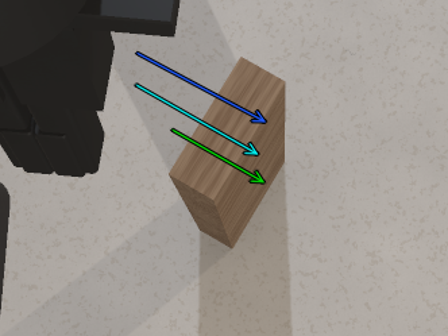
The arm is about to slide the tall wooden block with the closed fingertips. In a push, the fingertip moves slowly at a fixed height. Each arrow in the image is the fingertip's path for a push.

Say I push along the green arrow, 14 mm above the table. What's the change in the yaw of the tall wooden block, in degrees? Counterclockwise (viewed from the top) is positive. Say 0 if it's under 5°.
-65

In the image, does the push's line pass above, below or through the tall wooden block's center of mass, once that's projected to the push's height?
Above it
